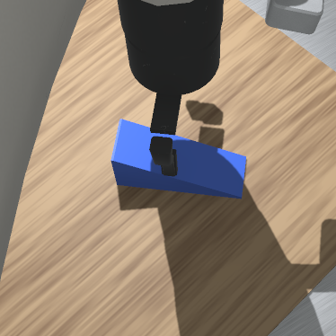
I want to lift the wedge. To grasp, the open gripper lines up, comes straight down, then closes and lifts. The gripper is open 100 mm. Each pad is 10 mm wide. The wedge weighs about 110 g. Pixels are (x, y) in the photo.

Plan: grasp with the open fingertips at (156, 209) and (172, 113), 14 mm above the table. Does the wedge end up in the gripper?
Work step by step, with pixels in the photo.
Way in: clear.
The fingers overlap it by 19 mm from their tips.
Width at the pads: 41 mm
Once gripped, the pads press on it head-on.
Weight: about 110 g
Center of mass: (163, 161), 1 mm horizontally from the middle of where it's gripped
The pads can hold that.
Answer: Yes
